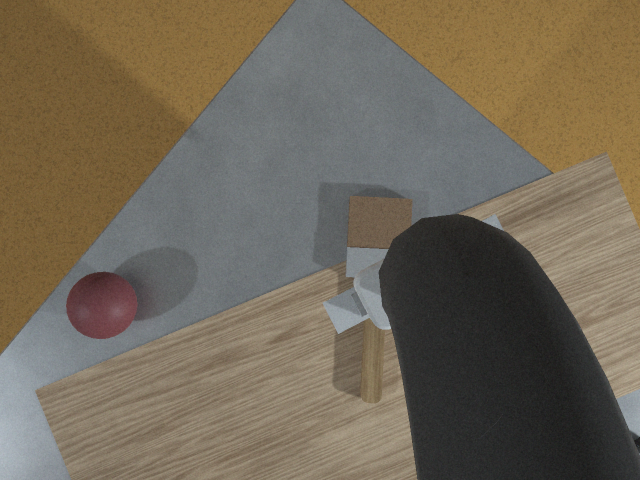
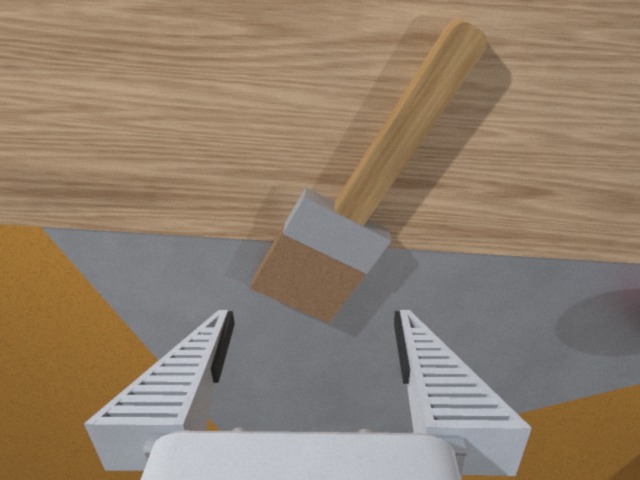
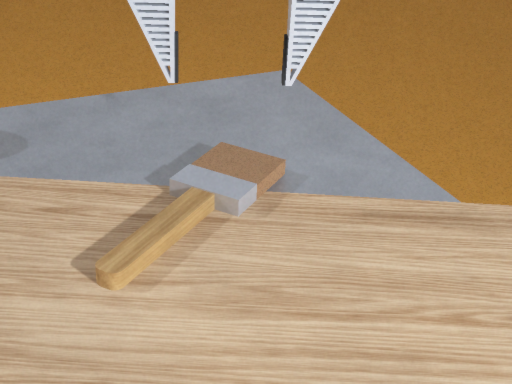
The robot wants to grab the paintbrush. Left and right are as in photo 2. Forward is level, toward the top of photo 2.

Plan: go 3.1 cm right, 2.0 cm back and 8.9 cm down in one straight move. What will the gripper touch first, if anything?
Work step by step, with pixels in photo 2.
Path of the gripper's tip: (313, 317) to (372, 243)
Height above the table: 8.9 cm to 0.1 cm
After 8.4 cm, a finger hits the paintbrush at (309, 246).
Answer: The paintbrush
